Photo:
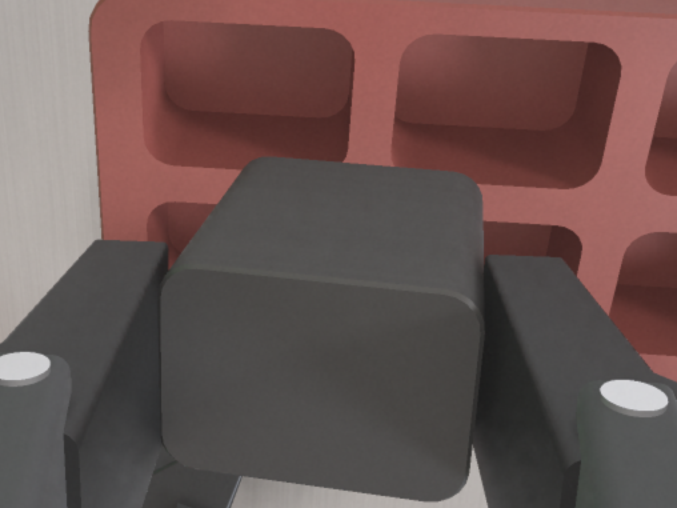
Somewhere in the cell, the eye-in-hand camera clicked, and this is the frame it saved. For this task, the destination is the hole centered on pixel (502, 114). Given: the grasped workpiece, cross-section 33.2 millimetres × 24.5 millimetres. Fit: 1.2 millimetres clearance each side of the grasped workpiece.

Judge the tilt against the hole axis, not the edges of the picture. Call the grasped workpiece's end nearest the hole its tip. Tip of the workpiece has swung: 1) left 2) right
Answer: 2

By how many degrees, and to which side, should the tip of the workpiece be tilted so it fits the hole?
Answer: 5° to the left

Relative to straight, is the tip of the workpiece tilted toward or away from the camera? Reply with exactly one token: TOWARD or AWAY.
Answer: AWAY

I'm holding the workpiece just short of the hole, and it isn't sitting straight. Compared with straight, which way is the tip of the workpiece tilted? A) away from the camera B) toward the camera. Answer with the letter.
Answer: A

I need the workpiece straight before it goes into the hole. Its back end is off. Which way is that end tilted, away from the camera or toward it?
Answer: Toward the camera.

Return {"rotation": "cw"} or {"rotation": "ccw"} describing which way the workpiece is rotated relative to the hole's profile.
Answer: {"rotation": "ccw"}

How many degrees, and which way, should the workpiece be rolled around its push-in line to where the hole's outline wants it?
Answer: 2° clockwise.

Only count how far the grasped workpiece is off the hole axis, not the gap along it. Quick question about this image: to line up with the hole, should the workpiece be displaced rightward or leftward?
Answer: It should be displaced rightward.

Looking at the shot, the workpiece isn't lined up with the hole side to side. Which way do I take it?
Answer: Right
